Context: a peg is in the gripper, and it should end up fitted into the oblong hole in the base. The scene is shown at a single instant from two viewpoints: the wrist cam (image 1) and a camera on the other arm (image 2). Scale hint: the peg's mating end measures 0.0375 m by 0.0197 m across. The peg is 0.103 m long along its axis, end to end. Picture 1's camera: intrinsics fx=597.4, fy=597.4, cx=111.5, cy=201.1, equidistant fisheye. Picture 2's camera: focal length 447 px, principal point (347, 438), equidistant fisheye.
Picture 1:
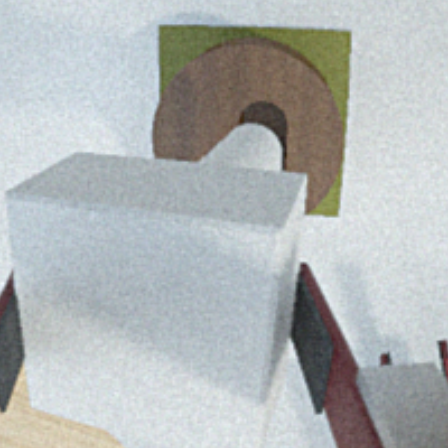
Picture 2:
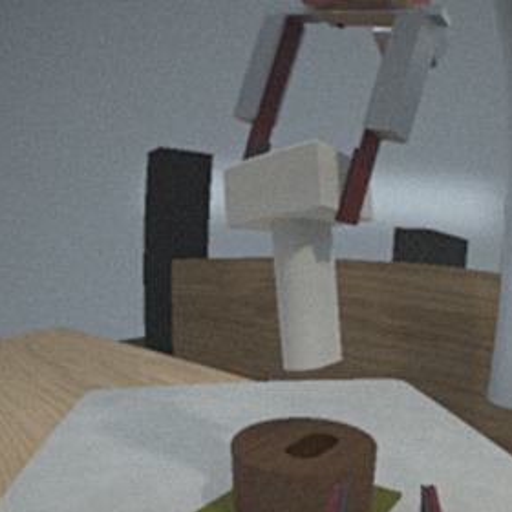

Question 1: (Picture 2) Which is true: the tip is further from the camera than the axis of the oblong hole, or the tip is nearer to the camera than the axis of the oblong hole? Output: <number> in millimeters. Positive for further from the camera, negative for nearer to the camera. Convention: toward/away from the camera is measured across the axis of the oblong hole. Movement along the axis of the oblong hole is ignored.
1.3

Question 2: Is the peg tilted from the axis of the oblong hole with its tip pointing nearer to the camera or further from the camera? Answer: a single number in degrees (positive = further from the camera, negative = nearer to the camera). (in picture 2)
-4

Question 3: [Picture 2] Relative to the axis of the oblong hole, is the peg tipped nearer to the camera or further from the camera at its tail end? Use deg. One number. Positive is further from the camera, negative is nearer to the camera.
4

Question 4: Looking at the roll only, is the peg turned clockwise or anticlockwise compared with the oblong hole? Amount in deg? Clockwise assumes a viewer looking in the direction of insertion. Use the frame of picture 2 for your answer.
0 deg

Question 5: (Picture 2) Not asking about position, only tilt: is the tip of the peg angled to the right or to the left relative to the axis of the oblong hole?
right

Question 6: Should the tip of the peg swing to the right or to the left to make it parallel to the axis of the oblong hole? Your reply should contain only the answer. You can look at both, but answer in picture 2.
left
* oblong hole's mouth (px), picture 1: (262, 146)
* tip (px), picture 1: (251, 178)
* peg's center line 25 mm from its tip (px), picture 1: (233, 202)
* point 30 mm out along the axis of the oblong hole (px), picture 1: (258, 168)
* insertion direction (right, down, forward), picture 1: [0.28, -0.34, 0.90]
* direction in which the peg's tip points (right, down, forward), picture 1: [0.42, -0.33, 0.85]
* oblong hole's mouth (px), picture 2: (312, 445)
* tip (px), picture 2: (313, 363)
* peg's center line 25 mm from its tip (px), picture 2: (309, 314)
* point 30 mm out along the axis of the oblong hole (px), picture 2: (314, 391)
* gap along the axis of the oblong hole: 44.1 mm
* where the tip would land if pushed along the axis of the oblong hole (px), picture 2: (310, 444)
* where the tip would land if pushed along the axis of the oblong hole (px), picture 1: (258, 145)

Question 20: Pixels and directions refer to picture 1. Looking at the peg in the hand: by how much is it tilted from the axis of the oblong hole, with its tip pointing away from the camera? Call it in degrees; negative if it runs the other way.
-1
